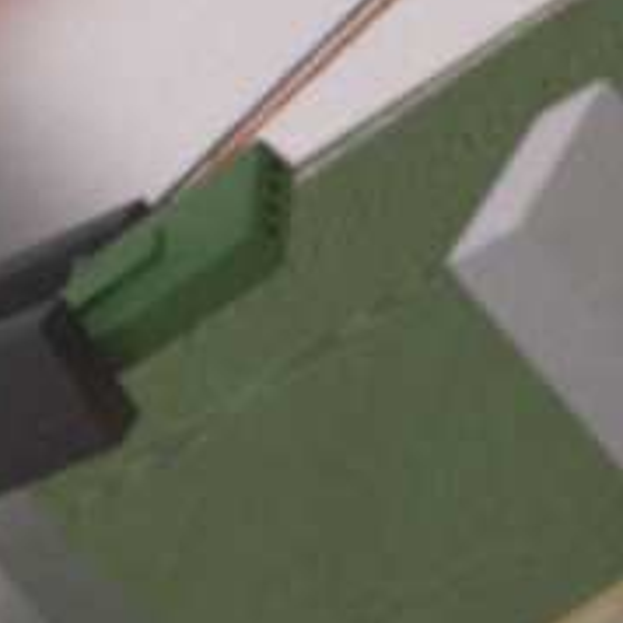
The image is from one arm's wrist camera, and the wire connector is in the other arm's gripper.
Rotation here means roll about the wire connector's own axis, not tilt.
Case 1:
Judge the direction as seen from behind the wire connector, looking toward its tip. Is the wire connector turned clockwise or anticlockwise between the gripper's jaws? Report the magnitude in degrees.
19° clockwise
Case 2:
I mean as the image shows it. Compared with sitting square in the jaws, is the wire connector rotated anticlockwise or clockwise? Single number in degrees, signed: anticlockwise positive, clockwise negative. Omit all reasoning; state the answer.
19
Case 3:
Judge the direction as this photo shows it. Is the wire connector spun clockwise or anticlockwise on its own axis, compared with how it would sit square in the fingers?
anticlockwise
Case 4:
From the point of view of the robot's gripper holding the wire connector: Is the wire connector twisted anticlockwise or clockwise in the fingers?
clockwise
